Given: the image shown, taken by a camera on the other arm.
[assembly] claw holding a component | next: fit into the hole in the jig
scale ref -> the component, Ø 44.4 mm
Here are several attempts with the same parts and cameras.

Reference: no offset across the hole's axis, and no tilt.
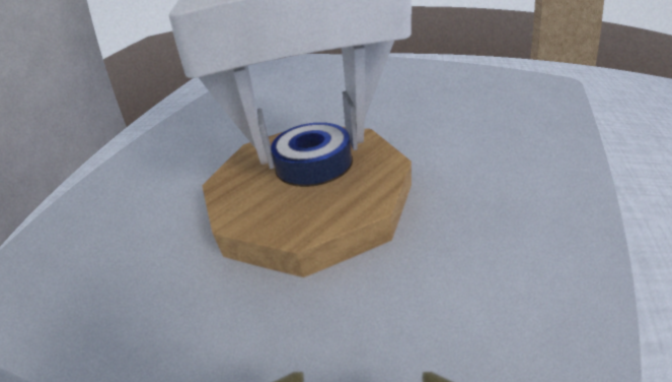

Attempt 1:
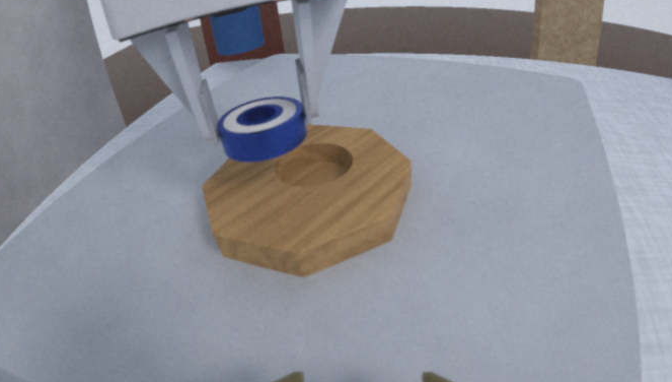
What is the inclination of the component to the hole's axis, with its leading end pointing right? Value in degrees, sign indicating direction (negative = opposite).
0

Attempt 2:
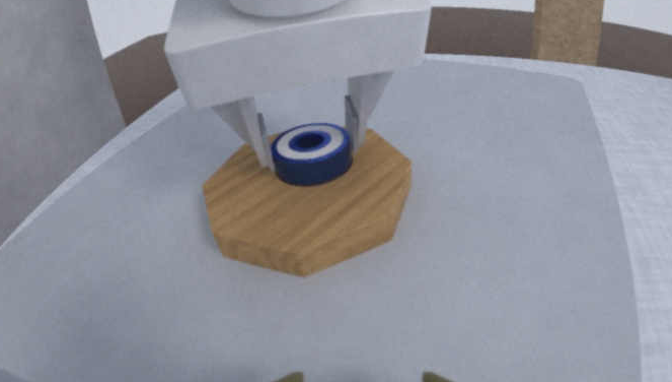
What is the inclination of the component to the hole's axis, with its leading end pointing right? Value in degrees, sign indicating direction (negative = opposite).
0

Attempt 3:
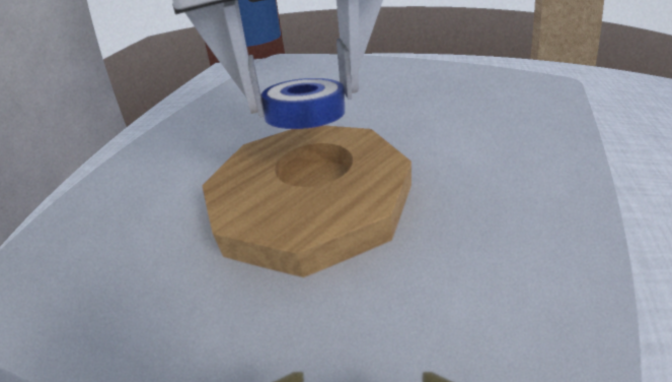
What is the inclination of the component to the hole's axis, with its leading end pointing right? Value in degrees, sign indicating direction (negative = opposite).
-4

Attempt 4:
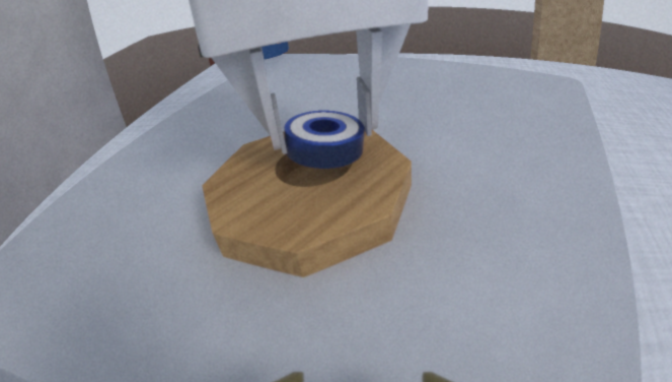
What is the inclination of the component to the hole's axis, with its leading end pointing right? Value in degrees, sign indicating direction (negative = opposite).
-8

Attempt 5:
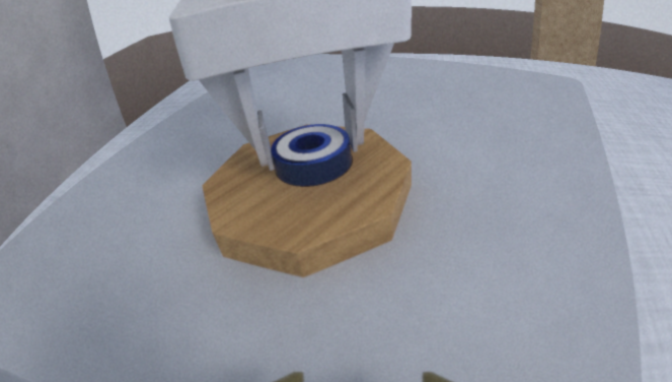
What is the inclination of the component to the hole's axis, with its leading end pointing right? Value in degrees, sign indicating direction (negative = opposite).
0

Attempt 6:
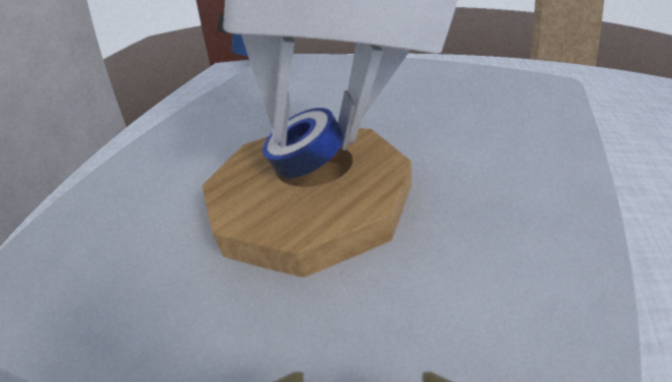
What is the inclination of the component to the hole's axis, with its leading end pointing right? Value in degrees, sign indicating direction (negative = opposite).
19

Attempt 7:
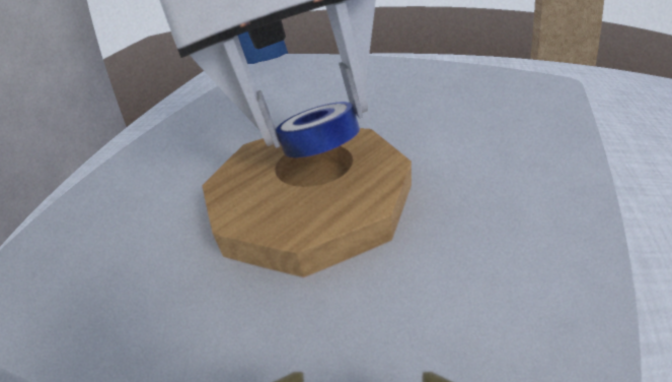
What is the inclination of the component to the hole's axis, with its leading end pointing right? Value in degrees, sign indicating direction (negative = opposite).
9
